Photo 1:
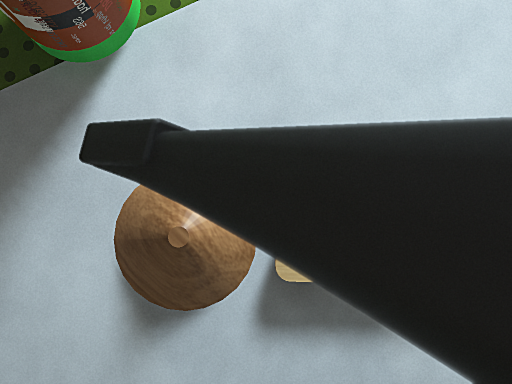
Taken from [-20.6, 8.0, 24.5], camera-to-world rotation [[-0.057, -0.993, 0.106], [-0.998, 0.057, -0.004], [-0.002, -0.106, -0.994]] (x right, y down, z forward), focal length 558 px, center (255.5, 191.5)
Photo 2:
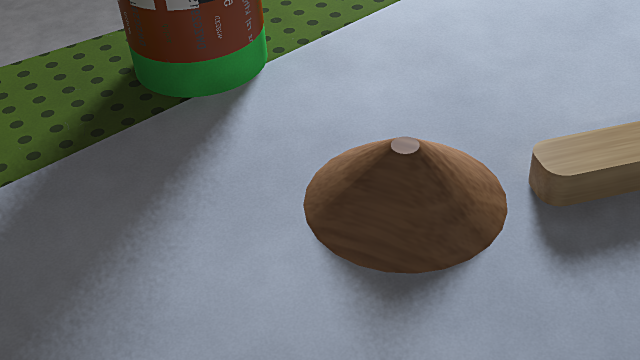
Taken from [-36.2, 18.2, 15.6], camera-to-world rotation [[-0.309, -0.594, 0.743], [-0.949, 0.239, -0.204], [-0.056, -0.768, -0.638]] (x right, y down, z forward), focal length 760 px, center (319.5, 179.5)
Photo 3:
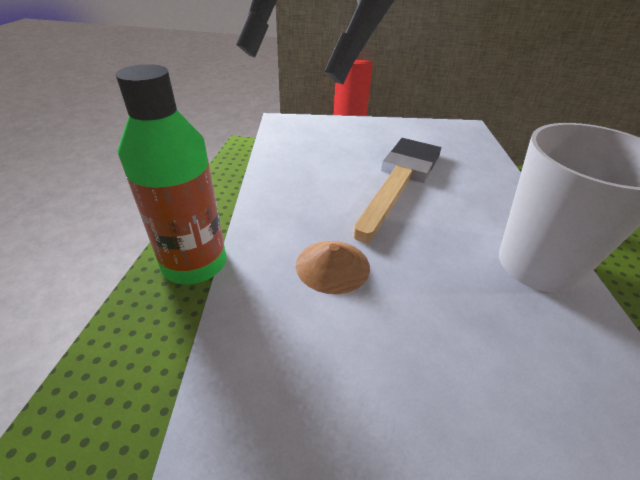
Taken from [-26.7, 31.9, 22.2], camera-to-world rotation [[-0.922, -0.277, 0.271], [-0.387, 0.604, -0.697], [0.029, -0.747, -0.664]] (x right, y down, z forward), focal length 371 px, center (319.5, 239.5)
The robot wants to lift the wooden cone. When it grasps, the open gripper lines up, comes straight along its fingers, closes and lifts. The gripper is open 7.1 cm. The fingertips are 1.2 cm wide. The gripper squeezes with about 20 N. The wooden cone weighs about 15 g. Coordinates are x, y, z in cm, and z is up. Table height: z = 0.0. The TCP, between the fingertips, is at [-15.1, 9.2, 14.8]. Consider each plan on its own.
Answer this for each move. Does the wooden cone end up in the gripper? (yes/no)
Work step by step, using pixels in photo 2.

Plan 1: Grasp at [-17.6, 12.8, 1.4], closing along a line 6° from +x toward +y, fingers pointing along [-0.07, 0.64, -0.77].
Open fingertips: [283, 81] and [378, 200]
Their height above the table: 1.4 cm
Way in: a finger hits the wooden cone at [408, 190].
Answer: no

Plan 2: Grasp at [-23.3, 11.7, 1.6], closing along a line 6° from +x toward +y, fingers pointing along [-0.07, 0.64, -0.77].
Open fingertips: [372, 165] and [516, 337]
Their height above the table: 1.6 cm
Way in: a finger hits the wooden cone at [409, 137].
Answer: no
